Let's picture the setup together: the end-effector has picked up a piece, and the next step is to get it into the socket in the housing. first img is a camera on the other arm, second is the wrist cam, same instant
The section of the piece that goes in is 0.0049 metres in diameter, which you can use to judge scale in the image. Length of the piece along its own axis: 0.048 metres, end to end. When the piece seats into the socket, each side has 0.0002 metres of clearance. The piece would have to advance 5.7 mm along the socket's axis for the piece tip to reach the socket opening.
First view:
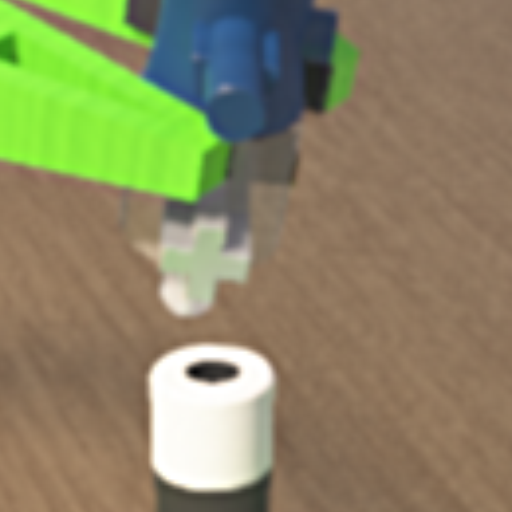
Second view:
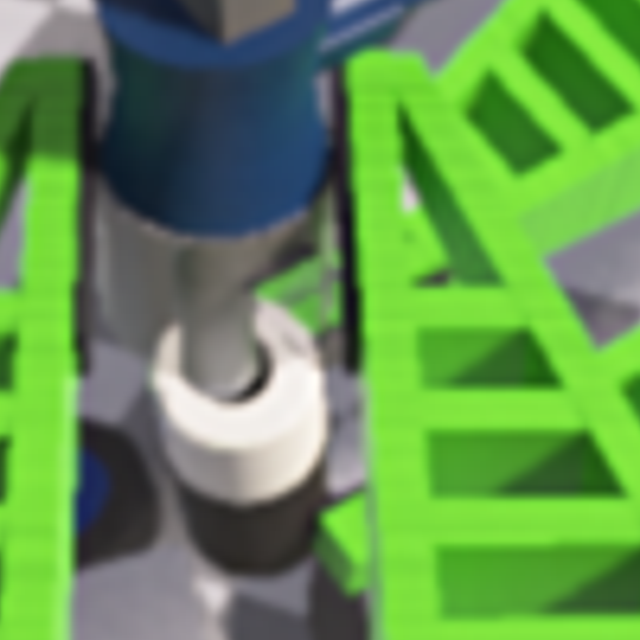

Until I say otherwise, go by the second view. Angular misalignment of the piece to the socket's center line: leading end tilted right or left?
left
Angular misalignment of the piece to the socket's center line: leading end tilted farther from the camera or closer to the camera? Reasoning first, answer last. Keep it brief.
If it were straight, the piece would be seen about 26° from end-on
It's seen about 39° from end-on
Its tail end leans 39 - 26 = 13° farther from the camera, so its leading end points closer to the camera
Answer: closer
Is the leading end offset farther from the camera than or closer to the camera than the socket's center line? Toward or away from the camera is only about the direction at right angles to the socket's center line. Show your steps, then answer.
The second view: leading end at (217, 377), socket at (233, 368)
The first view: leading end at (186, 303), socket at (212, 371)
Let g be the gap along the axis, d the offset away from the second view's camera, and s the offset to the right in the second view
s ≈ -1.1 mm
In the second view it looks -0.4 mm out along the axis: 0.44 g + 0.9 d + 0.01 s = -0.4
In the first view it looks 6.2 mm out along the axis: 0.89 g - 0.19 d - 0.4 s = 6.2
Solving: g = 5.8 mm, d = -3.3 mm
Answer: closer
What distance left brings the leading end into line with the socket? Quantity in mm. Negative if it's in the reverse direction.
-1.1
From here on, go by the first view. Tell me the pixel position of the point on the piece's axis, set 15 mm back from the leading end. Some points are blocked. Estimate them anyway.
(210, 157)
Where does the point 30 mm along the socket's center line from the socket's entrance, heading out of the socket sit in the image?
(212, 39)
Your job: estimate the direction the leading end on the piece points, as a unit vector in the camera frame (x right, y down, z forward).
[-0.15, 0.70, 0.70]
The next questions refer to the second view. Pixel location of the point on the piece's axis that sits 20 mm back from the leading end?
(215, 163)
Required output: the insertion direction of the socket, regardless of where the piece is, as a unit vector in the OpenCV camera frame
[0.08, 0.51, 0.86]
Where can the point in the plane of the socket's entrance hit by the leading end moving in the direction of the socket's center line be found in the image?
(224, 414)
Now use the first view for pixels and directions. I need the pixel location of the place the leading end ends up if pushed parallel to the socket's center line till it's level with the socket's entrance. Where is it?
(187, 359)
